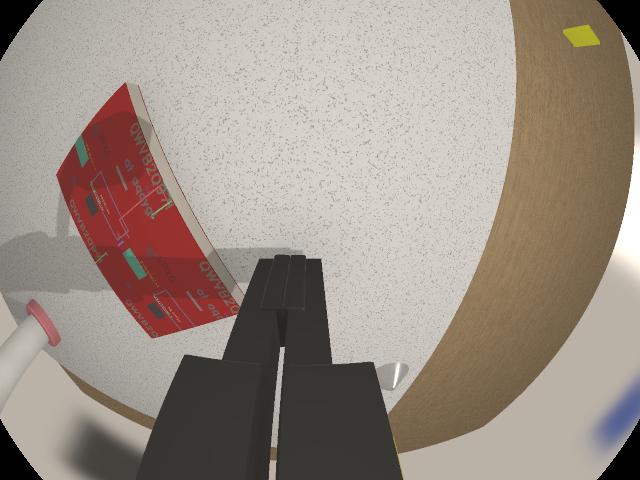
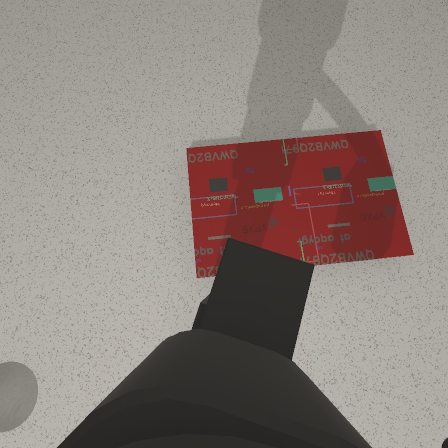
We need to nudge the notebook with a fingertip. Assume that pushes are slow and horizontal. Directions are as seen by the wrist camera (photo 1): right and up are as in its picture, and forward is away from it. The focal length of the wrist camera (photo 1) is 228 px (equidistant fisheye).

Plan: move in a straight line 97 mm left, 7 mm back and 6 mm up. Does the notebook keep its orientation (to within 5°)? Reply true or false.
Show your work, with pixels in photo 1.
The push goes from (291, 272) to (143, 258).
In photo 1, it goes mostly left.
The center of mass is at (129, 231).
The push's line passes below the center of mass.
Pushing left, below the center of mass, turns it clockwise.
Answer: false

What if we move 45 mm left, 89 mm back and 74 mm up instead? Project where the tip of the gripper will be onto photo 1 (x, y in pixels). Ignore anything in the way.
(121, 56)

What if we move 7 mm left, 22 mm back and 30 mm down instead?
(271, 340)

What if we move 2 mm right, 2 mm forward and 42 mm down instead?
(297, 342)

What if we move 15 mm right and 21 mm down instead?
(319, 310)
